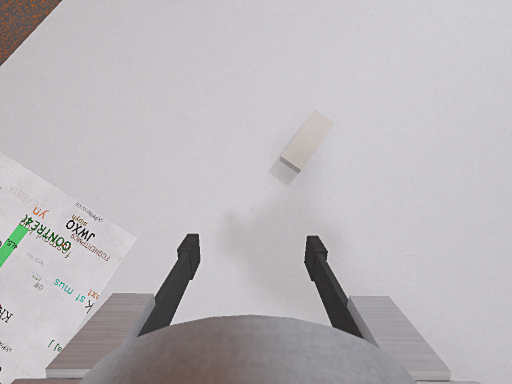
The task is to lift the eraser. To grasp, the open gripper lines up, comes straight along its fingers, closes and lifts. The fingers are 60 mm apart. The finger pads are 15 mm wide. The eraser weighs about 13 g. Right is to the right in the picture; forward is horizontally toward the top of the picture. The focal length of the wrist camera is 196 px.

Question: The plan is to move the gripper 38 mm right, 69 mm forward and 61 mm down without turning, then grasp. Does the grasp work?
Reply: No

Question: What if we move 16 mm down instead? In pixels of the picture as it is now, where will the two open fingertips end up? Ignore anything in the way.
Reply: (206, 244) and (298, 245)

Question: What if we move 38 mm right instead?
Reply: (266, 247) and (370, 249)

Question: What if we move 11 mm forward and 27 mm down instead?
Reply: (211, 226) and (294, 228)

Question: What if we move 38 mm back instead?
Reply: (197, 320) and (307, 321)

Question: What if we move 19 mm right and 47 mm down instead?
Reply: (239, 240) and (313, 241)

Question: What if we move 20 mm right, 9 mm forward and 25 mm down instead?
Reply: (238, 229) and (323, 231)

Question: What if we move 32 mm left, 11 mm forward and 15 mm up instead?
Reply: (127, 228) and (247, 230)
